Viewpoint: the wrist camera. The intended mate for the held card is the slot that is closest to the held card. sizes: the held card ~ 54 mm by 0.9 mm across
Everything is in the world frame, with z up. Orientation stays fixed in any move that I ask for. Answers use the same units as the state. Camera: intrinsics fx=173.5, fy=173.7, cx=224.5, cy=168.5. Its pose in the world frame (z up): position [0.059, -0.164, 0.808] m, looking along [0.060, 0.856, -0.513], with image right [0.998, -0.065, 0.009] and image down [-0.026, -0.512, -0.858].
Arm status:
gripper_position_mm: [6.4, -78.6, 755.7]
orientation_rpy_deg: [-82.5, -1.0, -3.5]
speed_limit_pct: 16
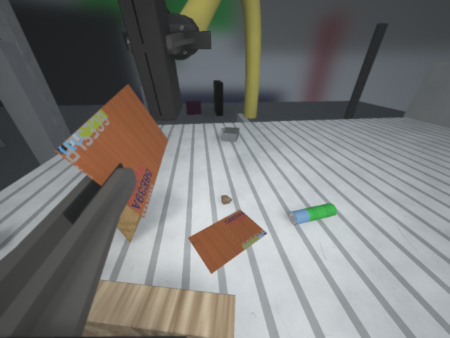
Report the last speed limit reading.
16%
